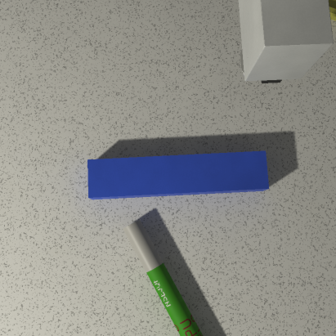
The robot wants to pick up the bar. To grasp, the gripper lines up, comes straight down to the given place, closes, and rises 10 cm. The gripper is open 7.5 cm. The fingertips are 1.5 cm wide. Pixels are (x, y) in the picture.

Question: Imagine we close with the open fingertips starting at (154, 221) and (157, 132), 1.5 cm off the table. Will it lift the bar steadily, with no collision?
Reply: Yes
